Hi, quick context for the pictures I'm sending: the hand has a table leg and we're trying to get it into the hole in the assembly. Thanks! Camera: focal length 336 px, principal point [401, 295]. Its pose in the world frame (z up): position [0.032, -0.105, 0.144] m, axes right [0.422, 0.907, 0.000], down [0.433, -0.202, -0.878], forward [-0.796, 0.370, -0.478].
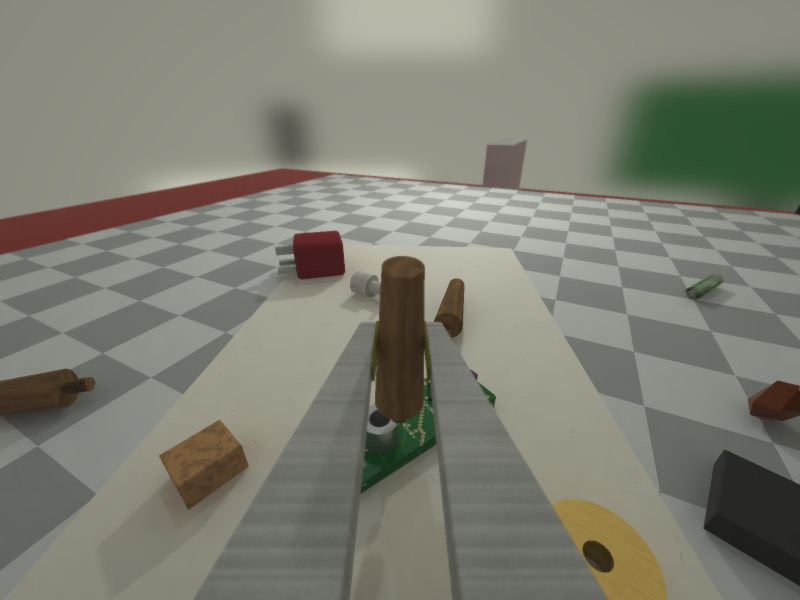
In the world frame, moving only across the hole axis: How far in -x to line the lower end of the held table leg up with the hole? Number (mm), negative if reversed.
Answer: 6.8
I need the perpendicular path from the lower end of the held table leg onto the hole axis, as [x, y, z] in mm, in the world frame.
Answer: [-6.8, -6.6, 0.0]
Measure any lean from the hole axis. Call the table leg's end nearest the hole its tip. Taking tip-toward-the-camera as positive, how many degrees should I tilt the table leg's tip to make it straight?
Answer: 7 degrees
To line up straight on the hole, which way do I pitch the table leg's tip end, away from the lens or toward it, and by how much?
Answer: Toward the lens, 7°
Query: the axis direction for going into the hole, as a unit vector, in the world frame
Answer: [0.00, 0.00, -1.00]
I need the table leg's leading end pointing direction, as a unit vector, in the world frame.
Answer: [-0.12, 0.03, -0.99]
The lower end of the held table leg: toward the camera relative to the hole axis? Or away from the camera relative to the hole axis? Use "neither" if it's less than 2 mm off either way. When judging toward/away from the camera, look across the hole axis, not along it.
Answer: toward
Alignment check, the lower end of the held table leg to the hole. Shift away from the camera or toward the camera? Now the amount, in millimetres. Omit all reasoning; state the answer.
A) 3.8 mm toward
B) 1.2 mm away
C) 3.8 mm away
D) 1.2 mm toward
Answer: C
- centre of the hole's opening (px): [379, 418]
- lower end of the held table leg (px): [398, 416]
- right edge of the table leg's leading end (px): [407, 415]
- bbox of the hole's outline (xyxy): [369, 410, 389, 426]
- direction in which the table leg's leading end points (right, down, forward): [-0.02, 0.82, 0.58]
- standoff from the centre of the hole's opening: 5.1 mm
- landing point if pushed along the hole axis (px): [398, 424]
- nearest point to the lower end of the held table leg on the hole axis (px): [379, 410]
